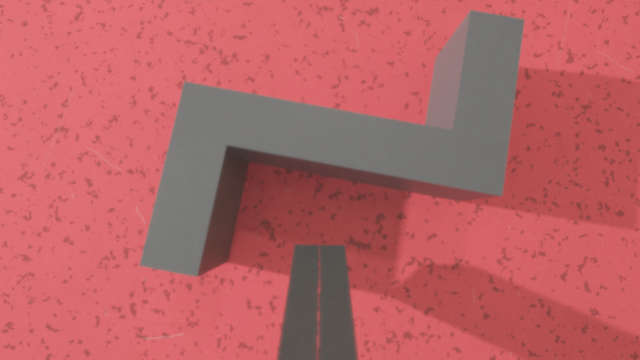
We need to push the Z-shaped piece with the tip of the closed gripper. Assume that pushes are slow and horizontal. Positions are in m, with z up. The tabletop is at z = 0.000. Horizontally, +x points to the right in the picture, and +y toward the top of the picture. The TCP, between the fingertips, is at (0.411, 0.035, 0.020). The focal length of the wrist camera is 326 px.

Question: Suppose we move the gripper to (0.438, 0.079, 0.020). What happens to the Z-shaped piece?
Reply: It slides, and turns counterclockwise by about 15° (seen from above).

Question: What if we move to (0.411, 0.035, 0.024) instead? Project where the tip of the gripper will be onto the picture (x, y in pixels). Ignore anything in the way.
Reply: (319, 265)

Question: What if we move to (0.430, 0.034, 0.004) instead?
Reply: (369, 261)

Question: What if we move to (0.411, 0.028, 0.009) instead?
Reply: (319, 279)

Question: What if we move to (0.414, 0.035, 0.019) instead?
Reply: (328, 263)

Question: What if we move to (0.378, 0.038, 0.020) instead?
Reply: (220, 256)

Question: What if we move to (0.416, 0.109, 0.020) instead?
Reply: (334, 54)

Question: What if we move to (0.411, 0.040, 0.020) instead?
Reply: (319, 250)
